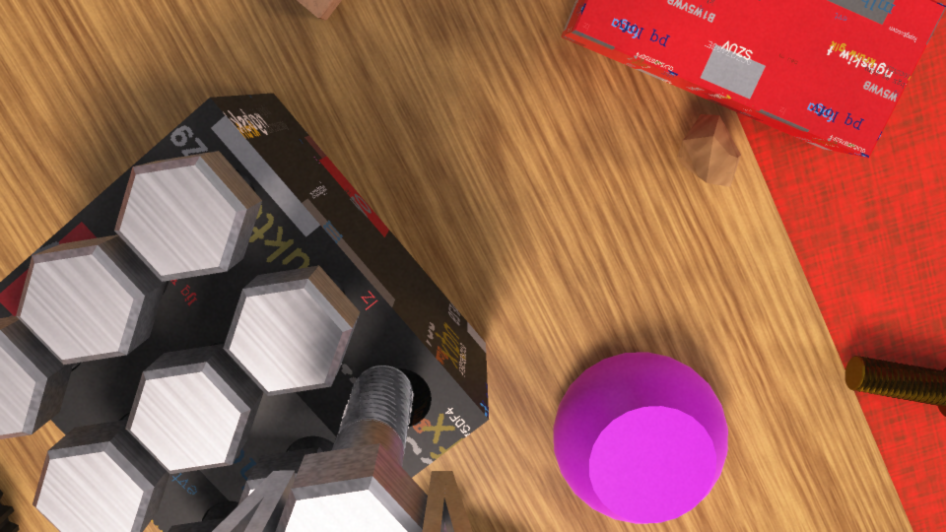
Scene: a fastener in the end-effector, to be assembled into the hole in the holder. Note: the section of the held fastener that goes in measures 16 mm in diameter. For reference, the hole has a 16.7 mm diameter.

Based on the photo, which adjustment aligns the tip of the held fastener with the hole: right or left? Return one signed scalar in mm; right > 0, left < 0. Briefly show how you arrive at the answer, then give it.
Tip at (383, 392), hole at (399, 398)
Gap along the axis ≈ 0.3 mm
Pushed straight in, it lands at (383, 391)
Its miss has a component of 17.6 px left
Scale that way ≈ 3.83 px/mm
Offset = 17.6 / 3.83 = 4.6 mm
=> +4.6
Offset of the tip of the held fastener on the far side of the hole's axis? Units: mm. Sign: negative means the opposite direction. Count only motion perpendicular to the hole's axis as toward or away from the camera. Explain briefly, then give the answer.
Tip at (383, 392), hole at (399, 398)
Gap along the axis ≈ 0.3 mm
Pushed straight in, it lands at (383, 391)
Its miss has a component of 2.8 px toward the camera
Scale that way ≈ 3.59 px/mm
Offset = 2.8 / 3.59 = 0.8 mm
=> -0.8
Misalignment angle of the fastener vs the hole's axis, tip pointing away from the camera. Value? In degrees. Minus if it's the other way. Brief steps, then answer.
If it were straight, the fastener would be seen about 22° from end-on
It's seen about 23° from end-on
Its rear end leans 23 - 22 = 1° away from the camera, so its tip points toward the camera
=> -1
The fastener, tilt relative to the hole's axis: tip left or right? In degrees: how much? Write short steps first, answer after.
Tip at (383, 392)
50 mm back along its center line: (359, 487)
If it were straight, that would be at (356, 484)
The difference has a component of 4.4 px right
At about 4.98 px/mm, that's 4.4 / 4.98 = 0.9 mm
Its rear end leans asin(0.9 / 50) = 1° that way, so its tip points left
=> left, 1 degree
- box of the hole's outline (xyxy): [368, 368, 431, 428]
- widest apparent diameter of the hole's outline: 64 px
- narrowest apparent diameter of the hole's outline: 59 px
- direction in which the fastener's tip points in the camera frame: [-0.01, -0.24, 0.97]
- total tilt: 1 degree
